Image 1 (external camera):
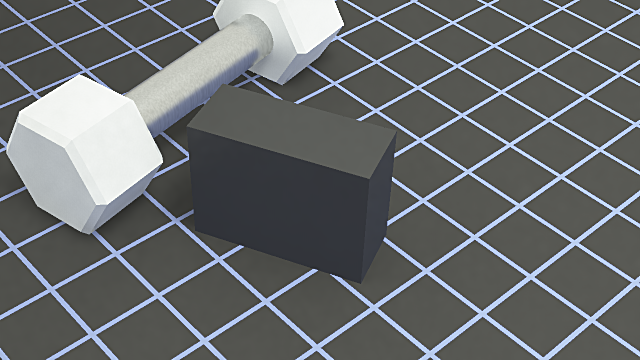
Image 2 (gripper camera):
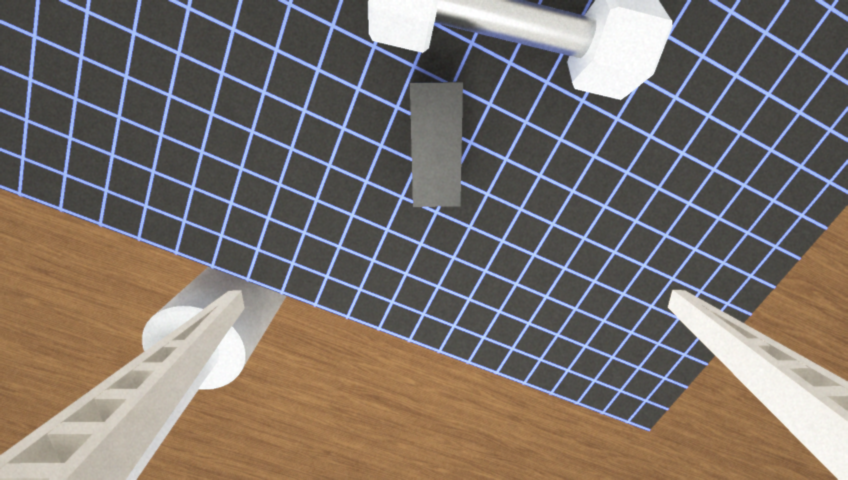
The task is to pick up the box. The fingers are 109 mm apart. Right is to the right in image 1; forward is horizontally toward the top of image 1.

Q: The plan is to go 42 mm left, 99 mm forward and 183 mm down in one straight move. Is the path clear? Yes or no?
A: No
